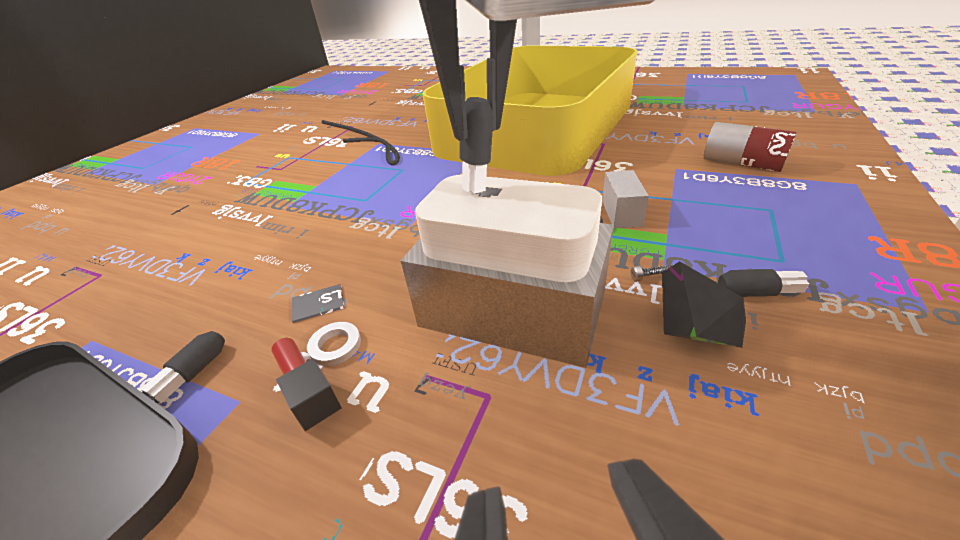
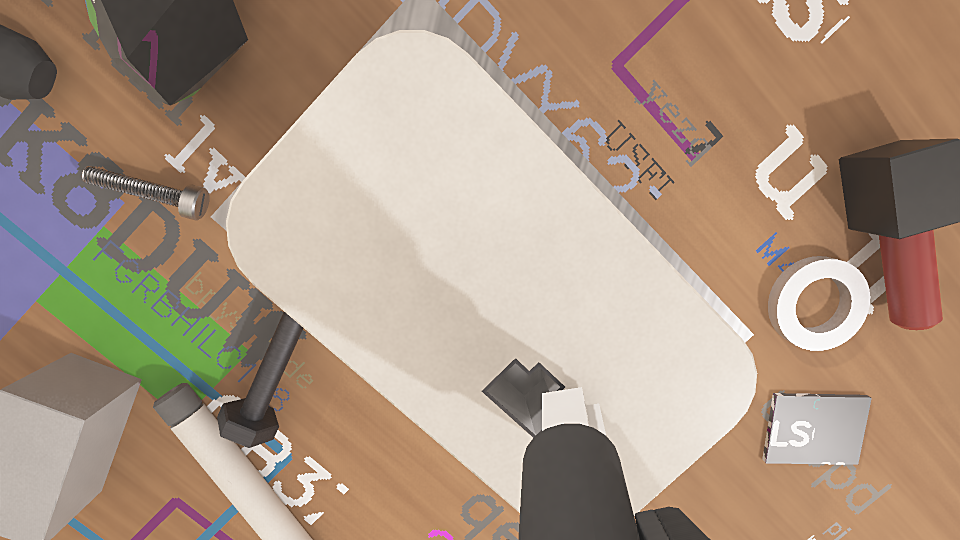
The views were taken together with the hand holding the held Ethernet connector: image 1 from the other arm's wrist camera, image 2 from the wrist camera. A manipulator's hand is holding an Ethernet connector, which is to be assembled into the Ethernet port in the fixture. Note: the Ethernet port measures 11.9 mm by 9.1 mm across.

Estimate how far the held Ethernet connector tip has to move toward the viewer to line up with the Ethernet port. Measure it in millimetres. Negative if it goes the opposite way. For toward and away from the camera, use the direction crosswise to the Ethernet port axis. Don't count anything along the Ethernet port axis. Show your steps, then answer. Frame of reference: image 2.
Image 2: tip at [568, 421], Ethernet port at [525, 399]
Image 1: tip at [473, 188], Ethernet port at [488, 191]
Let g be the gap along the axis, d the offset away from image 2's camera, and s the offset to the right in image 2
s ≈ 5.5 mm
In image 2 it looks 5.2 mm out along the axis: 0.46 g + 0.89 d - 0.06 s = 5.2
In image 1 it looks 2.0 mm out along the axis: 0.89 g + 0.35 d - 0.3 s = 2.0
Solving: g = 2.1 mm, d = 5.1 mm
So: 5.1
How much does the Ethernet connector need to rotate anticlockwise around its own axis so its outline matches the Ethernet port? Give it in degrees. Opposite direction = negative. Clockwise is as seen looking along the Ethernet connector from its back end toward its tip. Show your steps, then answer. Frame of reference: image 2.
Across its tip, its midline runs from [542, 425] to [594, 417]
Matched to the Ethernet port, that would run from [549, 437] to [588, 405]
So it's rolled about 33° clockwise
So: 33
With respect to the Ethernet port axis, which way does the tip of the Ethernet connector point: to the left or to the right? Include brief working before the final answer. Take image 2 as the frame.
Tip at [568, 421]
20 mm back along its center line: [576, 500]
If it were straight, that would be at [600, 497]
The difference has a component of 24.0 px to the left
At about 7.73 px/mm, that's 24.0 / 7.73 = 3.1 mm
Its back end leans asin(3.1 / 20) = 9° that way, so its tip points to the right
So: right
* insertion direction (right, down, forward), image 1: [0.09, 0.78, 0.62]
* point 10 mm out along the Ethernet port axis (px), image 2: [534, 430]
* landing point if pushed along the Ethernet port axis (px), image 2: [565, 415]
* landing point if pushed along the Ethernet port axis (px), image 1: [473, 192]
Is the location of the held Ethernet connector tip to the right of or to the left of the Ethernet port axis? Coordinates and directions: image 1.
left
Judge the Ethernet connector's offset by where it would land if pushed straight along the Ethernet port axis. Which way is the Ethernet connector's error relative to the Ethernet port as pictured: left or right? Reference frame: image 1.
Left
